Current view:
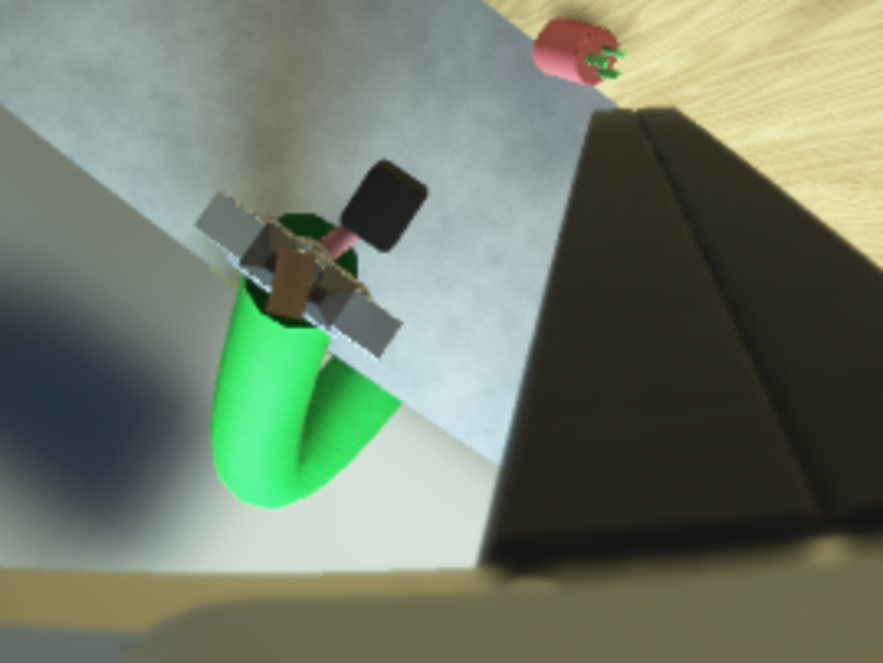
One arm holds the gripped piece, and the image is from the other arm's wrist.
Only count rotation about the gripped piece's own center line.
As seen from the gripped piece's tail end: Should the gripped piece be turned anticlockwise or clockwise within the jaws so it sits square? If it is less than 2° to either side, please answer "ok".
Anticlockwise

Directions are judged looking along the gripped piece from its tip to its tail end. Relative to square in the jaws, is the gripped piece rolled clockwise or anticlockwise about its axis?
Anticlockwise

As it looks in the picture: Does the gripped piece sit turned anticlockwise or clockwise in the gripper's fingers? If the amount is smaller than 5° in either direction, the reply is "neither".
Anticlockwise
